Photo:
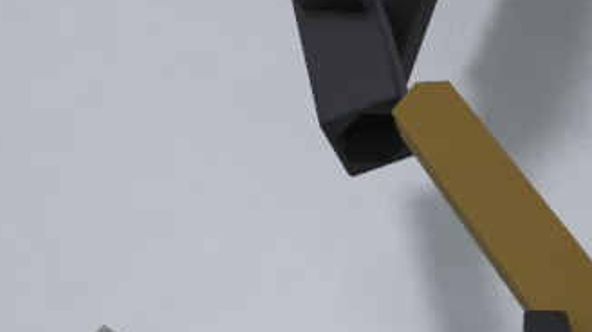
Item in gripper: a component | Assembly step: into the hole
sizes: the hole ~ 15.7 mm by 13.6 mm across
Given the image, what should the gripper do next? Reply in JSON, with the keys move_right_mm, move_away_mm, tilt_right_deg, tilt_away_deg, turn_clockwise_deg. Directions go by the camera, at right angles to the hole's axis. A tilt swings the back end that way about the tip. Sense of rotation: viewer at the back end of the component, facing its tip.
{"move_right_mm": -10.4, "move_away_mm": 6.8, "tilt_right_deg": -14, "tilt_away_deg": 7, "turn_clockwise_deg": -3}
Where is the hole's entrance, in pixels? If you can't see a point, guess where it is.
(374, 139)
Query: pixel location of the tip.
(424, 109)
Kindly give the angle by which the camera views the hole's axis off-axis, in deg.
50.5
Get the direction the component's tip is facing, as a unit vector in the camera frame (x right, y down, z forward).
[-0.45, -0.71, 0.54]
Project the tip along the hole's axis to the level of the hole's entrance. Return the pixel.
(422, 101)
